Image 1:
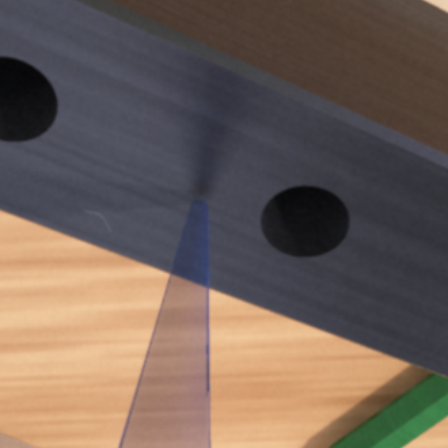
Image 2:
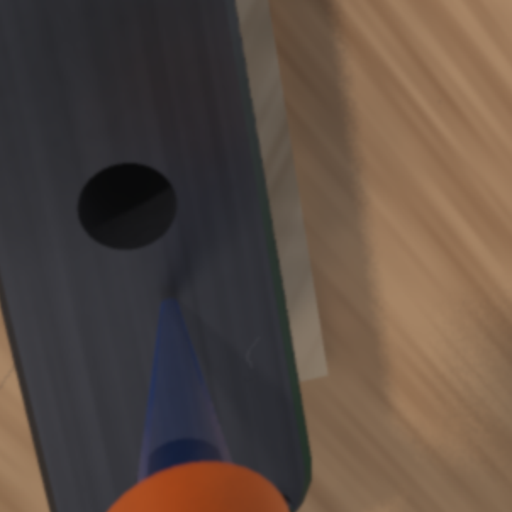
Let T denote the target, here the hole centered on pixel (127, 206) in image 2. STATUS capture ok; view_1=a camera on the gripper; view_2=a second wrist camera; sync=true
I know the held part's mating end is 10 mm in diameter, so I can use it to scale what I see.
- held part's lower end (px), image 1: (199, 206)
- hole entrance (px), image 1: (305, 222)
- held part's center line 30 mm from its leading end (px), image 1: (172, 399)
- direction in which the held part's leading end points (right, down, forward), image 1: [-0.04, -0.64, 0.77]
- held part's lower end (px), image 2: (169, 306)
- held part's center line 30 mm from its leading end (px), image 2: (182, 443)
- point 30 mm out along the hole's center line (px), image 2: (111, 328)
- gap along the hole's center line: 0.002 m
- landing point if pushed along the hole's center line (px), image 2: (169, 299)
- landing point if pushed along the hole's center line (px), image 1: (200, 198)
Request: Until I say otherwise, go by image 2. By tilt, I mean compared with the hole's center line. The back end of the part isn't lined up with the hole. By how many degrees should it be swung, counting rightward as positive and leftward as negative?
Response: -3°
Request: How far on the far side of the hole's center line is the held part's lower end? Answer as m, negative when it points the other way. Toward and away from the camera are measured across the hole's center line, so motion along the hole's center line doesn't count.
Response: 0.012
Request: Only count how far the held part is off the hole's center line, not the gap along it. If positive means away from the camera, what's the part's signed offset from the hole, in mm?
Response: +12 mm
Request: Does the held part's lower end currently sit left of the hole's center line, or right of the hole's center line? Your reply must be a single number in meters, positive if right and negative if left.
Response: 0.005
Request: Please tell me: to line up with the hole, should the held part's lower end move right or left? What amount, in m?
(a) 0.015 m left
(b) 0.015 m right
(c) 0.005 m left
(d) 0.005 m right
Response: c
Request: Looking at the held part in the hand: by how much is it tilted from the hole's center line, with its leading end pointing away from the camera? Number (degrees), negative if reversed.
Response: 1
